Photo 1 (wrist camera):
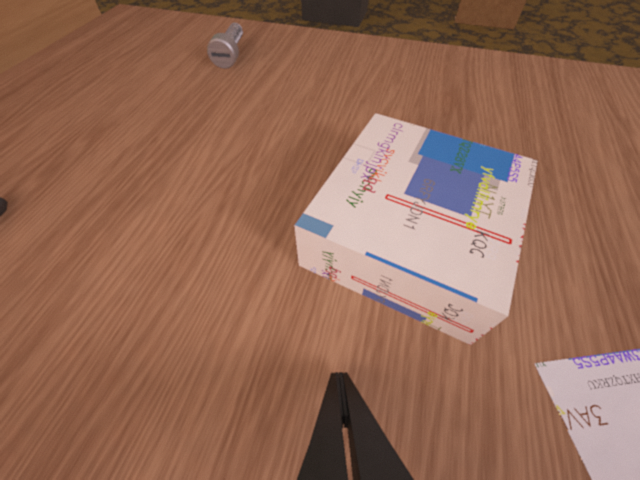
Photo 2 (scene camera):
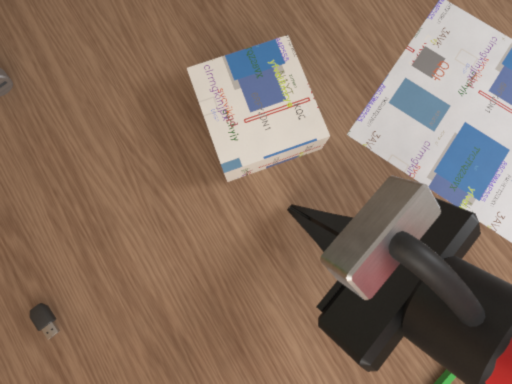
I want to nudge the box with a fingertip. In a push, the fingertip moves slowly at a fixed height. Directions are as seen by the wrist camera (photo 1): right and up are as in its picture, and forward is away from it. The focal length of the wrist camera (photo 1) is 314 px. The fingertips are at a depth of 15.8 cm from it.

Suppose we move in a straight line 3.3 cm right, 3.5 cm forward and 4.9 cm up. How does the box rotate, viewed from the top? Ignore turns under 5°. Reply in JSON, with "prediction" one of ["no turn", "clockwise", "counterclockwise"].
{"prediction": "no turn"}

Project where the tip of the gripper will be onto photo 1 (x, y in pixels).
(388, 272)
